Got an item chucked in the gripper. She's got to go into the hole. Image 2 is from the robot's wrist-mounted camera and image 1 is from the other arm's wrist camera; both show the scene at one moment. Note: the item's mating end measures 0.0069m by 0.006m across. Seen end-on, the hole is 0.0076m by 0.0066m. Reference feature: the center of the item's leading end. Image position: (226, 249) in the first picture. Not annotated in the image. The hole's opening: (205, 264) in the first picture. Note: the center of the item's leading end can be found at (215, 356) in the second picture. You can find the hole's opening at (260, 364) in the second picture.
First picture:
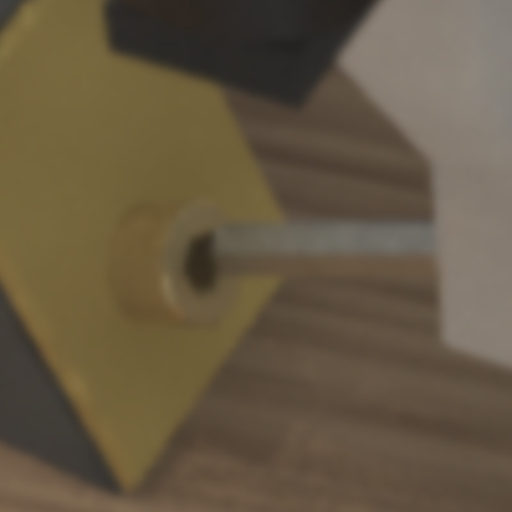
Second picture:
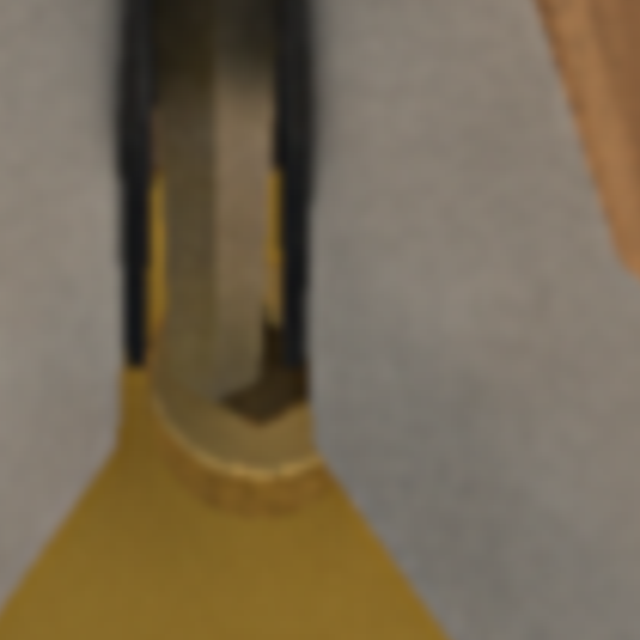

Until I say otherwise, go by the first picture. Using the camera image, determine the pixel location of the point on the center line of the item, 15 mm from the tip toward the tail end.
(324, 248)
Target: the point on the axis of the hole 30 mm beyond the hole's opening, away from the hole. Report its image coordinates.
(406, 264)
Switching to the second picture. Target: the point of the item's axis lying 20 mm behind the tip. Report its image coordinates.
(215, 232)
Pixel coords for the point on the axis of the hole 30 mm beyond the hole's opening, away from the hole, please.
(270, 168)
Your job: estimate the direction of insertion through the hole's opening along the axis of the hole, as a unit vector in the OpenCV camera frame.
[0.02, 0.55, 0.84]
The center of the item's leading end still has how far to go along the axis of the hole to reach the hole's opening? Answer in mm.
1 mm
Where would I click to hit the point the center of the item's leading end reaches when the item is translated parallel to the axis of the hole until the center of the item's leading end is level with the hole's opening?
(215, 362)
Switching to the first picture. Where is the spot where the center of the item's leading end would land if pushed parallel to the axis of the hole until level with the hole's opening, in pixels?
(217, 249)
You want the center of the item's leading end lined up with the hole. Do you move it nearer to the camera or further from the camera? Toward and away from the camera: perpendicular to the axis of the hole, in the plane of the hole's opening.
Nearer
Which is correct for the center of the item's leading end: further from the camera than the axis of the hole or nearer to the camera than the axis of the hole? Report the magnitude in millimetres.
2 mm further
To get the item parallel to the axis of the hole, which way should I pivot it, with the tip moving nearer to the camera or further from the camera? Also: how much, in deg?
0°
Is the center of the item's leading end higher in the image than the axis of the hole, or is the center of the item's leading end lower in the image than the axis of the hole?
Higher
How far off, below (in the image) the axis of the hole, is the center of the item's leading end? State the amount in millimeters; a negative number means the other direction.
-2
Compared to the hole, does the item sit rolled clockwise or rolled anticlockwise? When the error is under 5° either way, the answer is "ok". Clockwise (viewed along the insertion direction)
ok
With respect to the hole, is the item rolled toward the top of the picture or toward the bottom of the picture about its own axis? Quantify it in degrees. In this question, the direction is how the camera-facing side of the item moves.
0°
